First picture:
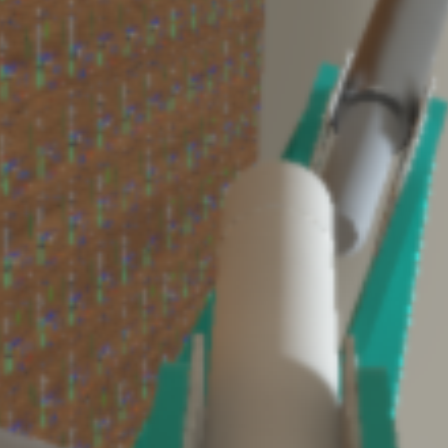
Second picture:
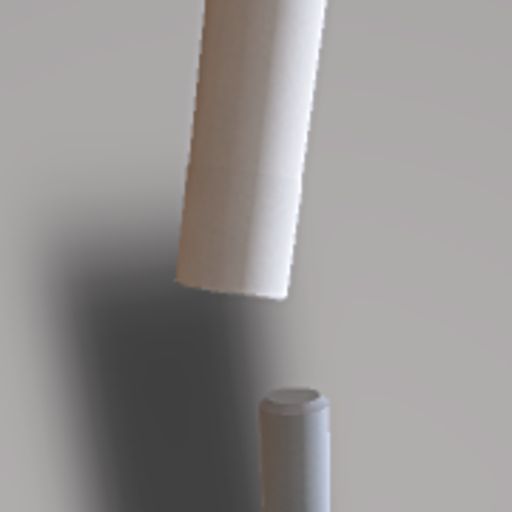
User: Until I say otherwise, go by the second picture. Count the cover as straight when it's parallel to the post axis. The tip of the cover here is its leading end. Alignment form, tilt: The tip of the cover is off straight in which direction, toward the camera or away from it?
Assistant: The tip is off straight by 9° toward the camera.
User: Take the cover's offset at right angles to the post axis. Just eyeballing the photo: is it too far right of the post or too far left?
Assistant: It's too far left.
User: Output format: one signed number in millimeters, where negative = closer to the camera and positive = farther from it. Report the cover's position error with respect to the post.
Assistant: 8
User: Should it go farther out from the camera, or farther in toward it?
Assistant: Farther in toward the camera, 8 mm.
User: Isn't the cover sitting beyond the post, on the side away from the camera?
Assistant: Yes
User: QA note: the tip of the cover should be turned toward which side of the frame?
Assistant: Right
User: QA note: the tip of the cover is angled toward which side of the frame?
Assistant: Left
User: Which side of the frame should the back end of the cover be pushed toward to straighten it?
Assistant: Left
